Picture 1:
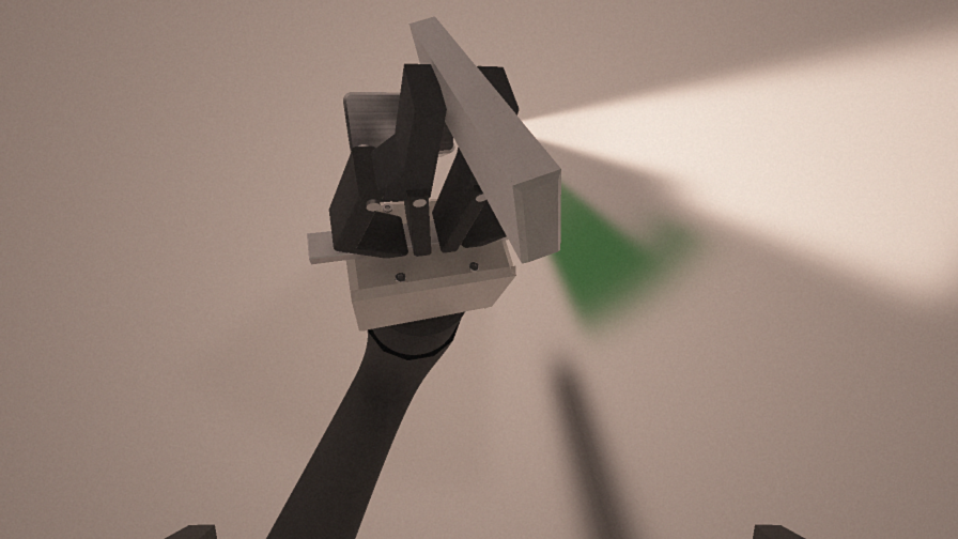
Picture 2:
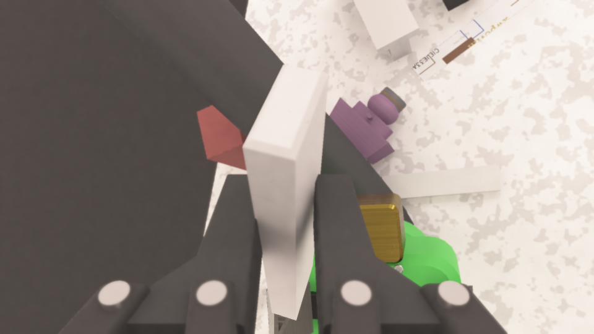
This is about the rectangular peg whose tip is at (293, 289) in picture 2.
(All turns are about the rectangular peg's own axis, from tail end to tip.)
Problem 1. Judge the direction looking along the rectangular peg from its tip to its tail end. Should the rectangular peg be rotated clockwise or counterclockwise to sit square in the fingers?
Clockwise

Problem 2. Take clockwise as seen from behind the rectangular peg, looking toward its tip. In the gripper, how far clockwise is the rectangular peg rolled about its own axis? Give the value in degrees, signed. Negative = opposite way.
17

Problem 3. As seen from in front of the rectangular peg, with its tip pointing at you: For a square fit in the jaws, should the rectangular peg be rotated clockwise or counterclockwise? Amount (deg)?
Clockwise, 17°

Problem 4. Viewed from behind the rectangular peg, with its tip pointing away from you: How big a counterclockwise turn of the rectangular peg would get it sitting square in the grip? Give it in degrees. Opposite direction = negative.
17
